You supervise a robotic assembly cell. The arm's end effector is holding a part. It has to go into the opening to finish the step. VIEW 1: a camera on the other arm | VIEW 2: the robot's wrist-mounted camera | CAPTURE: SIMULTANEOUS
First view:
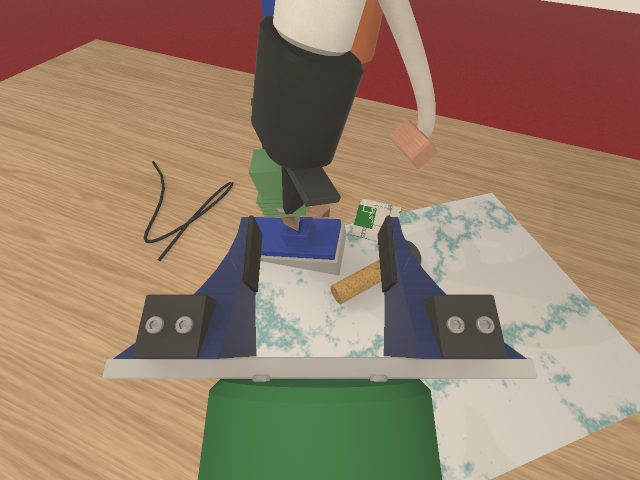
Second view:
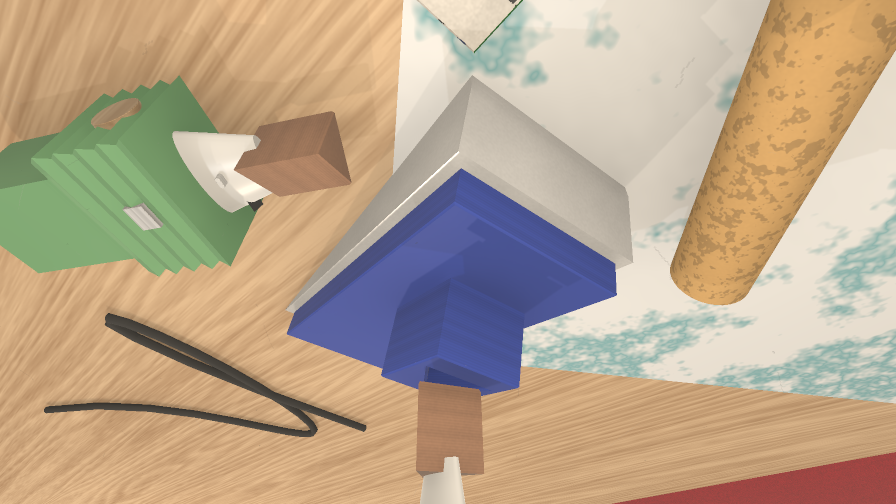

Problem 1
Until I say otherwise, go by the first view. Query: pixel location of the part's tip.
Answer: (294, 224)
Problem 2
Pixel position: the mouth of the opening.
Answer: (296, 225)
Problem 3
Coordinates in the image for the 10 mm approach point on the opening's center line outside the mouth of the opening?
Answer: (293, 219)
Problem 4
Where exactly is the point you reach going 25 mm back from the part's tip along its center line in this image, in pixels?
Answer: (288, 210)
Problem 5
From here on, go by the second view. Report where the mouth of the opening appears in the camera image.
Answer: (446, 382)
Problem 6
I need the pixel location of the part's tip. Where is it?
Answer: (441, 389)
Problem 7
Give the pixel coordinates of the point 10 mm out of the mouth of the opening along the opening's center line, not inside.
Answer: (440, 422)
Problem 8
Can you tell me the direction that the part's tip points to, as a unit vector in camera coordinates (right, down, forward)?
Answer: [0.00, -0.85, 0.52]
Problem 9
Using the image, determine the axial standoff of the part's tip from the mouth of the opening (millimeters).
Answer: 1.6
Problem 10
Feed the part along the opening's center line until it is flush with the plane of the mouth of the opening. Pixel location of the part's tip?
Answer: (442, 383)
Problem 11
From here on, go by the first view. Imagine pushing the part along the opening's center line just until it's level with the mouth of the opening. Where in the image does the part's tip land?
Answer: (294, 225)
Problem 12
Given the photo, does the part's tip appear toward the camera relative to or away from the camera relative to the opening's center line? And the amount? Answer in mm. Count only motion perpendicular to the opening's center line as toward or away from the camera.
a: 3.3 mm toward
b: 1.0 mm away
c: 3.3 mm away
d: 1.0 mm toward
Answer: b
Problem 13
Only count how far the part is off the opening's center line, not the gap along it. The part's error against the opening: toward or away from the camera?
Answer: Away
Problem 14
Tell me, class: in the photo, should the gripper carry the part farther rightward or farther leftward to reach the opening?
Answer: It should carry it farther rightward.
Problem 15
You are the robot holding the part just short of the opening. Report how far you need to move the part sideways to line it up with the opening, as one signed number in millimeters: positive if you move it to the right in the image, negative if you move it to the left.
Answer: +1.6 mm
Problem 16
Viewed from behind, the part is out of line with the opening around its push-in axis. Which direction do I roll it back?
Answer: Clockwise
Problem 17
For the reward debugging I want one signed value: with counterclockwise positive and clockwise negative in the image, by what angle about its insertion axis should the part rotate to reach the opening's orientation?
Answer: -7°
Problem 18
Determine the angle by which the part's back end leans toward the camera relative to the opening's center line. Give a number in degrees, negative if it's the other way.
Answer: 9
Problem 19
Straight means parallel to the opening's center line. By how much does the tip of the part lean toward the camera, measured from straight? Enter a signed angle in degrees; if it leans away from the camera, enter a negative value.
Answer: -9°
